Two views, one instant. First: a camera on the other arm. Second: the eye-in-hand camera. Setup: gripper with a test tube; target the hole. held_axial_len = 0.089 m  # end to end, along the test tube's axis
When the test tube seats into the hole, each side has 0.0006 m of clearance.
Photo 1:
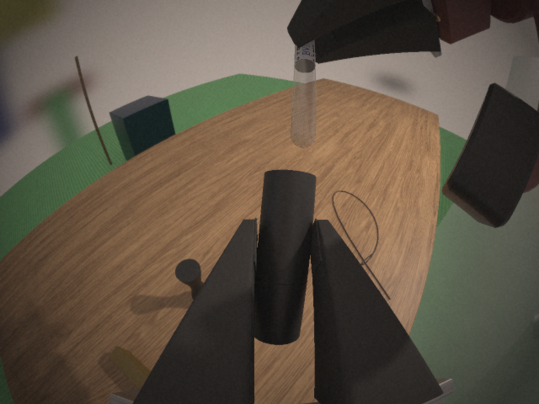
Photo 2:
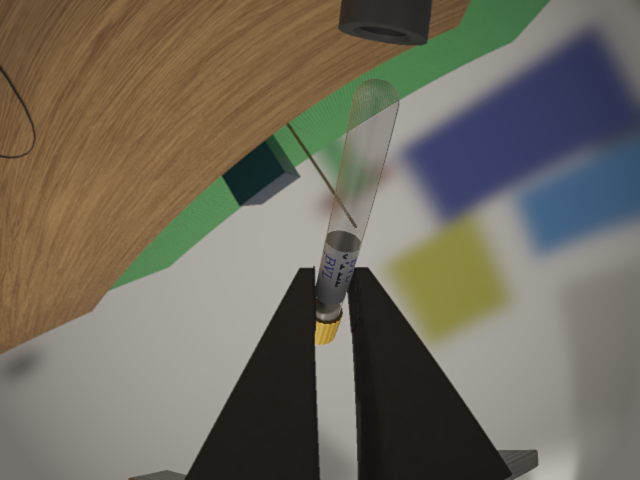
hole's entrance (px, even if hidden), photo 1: (290, 175)
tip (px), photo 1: (302, 146)
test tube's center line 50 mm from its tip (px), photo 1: (304, 57)
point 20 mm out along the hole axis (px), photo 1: (293, 129)
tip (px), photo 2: (381, 79)
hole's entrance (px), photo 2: (382, 34)
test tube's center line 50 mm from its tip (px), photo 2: (339, 257)
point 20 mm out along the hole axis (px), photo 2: (371, 112)
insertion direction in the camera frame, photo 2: [0.10, -0.83, -0.54]
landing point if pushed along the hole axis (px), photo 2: (387, 30)
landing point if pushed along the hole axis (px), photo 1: (301, 175)
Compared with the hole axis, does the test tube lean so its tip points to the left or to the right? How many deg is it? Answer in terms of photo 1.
right, 1 degree
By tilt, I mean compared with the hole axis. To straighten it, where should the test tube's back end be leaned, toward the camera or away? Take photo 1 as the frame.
It should be leaned toward the camera.
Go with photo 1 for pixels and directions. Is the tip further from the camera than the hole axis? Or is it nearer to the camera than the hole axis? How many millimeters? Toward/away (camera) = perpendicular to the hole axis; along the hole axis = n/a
nearer, 2.8 mm
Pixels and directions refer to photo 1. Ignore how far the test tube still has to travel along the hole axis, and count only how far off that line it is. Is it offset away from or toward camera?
Toward
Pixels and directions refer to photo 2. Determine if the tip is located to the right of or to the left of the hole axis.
right
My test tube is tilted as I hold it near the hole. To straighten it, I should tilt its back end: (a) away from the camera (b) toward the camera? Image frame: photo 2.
b
